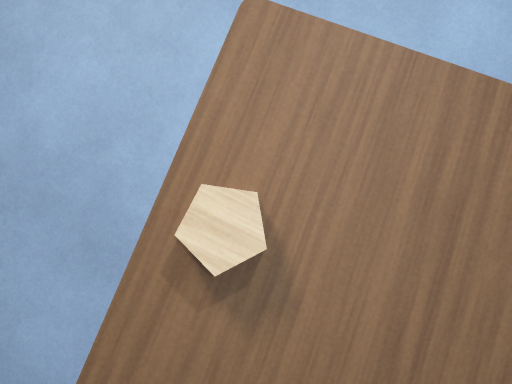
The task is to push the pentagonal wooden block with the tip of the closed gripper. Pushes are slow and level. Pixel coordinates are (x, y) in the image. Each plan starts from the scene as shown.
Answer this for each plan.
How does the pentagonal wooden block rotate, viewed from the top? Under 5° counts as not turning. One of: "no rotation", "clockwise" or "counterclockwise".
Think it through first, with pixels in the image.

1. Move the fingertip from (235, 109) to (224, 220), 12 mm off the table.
Center of mass: (224, 227)
The line of the push goes through the center of mass.
That leaves almost no lever to turn it.
Answer: no rotation

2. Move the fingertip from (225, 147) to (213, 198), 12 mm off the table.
Center of mass: (224, 227)
Looking along the push, its line passes 10 mm right of the center of mass.
Pushing on the right turns it counterclockwise.
Answer: counterclockwise
